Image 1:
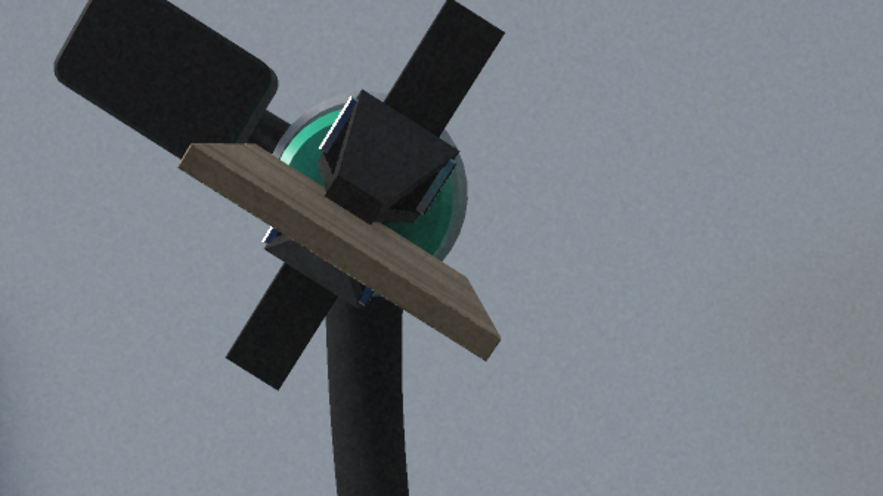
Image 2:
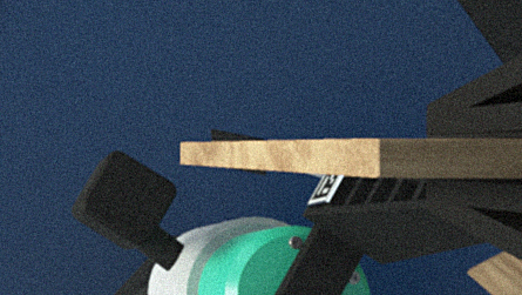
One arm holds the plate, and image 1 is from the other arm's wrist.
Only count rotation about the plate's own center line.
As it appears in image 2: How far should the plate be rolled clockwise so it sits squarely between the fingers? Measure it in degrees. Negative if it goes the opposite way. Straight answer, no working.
0
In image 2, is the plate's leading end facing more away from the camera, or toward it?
Away
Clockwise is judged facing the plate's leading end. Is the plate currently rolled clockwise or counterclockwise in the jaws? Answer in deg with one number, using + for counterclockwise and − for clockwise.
0
